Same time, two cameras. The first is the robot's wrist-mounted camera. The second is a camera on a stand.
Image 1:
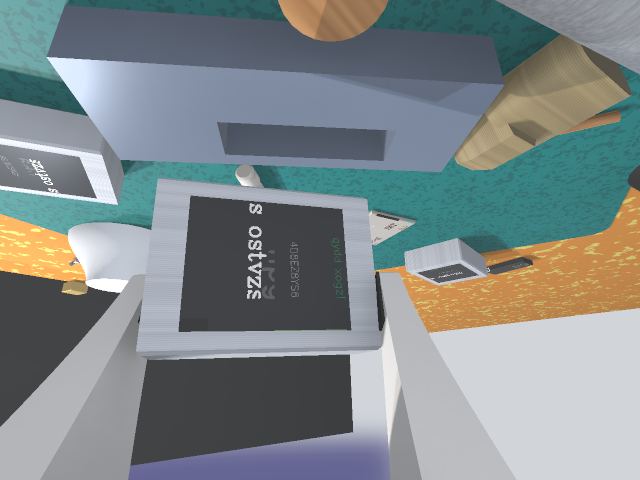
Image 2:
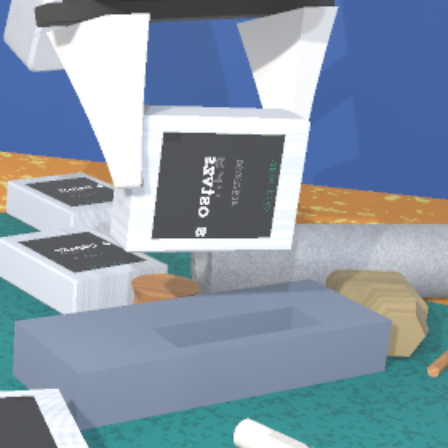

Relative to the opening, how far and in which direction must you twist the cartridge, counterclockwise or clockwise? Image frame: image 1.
Twist it 11° counterclockwise.
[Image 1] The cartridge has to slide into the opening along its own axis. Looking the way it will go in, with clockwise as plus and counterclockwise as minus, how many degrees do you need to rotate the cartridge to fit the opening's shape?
-11°
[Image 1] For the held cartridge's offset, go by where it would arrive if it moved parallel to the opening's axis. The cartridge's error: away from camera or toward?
Toward the camera.
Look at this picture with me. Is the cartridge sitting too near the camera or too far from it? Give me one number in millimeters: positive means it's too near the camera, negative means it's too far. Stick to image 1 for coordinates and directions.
+8.5 mm
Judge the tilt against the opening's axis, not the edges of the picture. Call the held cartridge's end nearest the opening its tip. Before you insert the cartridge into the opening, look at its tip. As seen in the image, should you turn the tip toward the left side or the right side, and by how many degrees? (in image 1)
The right side, 2 degrees
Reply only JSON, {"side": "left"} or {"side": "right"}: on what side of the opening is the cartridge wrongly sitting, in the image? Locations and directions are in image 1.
{"side": "left"}
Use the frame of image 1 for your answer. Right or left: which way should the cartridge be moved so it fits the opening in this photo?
right
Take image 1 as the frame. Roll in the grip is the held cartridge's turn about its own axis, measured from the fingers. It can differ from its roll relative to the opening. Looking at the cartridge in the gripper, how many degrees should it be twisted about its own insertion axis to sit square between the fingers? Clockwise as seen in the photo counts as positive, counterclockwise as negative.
-17°
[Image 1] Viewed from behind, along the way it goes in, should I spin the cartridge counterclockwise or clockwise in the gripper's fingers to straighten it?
counterclockwise
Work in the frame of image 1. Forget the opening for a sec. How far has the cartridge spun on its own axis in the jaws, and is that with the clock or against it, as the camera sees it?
17 degrees with the clock
